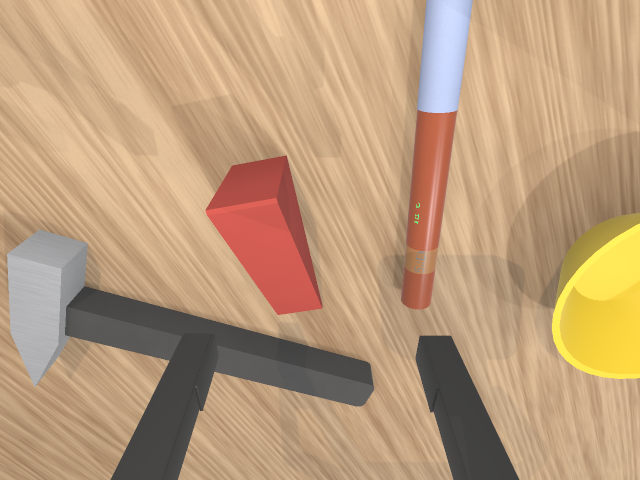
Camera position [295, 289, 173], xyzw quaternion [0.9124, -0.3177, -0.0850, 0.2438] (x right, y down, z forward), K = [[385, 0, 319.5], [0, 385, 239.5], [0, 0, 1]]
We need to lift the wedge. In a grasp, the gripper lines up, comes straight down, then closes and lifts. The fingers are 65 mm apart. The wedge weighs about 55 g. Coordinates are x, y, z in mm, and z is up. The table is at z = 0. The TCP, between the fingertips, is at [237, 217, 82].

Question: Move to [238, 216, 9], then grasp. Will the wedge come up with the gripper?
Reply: No.

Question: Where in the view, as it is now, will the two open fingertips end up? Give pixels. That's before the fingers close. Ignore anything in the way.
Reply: [253, 235] and [386, 236]

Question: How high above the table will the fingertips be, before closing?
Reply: 9 mm
